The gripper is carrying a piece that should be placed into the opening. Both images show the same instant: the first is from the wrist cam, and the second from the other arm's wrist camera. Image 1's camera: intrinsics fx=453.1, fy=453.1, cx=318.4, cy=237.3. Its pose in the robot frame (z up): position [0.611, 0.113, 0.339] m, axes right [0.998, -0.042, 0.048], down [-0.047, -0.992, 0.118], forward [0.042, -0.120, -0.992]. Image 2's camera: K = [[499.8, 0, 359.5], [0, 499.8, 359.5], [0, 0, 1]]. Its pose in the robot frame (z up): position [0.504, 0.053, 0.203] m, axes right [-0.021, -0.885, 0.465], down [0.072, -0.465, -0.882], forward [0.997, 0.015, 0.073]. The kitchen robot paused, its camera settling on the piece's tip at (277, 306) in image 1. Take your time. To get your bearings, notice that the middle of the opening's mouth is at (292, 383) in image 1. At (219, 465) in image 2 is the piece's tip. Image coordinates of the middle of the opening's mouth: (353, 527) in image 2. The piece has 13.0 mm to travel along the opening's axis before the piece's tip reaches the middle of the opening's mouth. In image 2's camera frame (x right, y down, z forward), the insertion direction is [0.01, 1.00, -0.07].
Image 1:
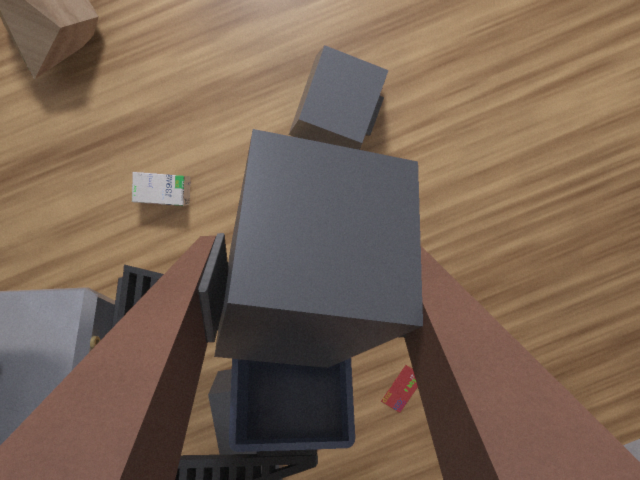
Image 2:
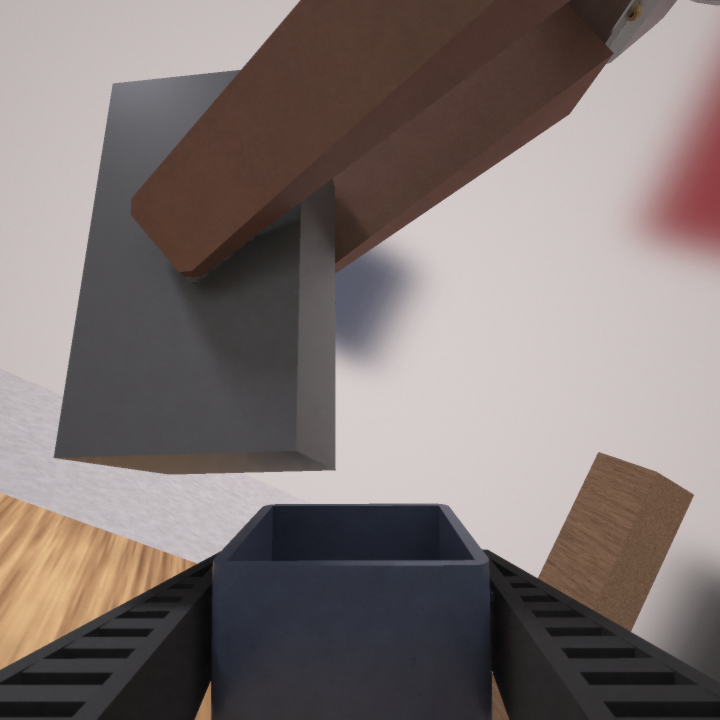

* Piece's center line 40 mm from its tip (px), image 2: (231, 276)
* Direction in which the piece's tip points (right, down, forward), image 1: [-0.24, 0.37, 0.90]
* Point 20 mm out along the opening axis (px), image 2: (352, 426)
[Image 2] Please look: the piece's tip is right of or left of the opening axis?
Left
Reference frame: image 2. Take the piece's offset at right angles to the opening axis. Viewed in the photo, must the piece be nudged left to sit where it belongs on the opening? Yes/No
No
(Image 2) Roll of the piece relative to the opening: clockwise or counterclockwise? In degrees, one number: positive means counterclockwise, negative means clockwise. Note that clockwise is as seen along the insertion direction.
-5
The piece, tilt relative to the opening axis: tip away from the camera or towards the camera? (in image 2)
Towards
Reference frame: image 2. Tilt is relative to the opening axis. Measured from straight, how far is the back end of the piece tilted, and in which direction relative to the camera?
13°, away from the camera
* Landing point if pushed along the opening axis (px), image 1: (279, 313)
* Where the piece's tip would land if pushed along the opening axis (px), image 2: (218, 534)
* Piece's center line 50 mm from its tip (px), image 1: (308, 261)
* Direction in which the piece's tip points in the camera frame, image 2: [0.02, 0.96, -0.29]
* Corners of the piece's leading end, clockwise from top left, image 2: (53, 458), (296, 450), (335, 470), (169, 474)
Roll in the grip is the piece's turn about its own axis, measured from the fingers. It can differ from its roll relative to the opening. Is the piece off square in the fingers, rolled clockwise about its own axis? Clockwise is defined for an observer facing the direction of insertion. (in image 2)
Yes
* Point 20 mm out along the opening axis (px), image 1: (289, 379)
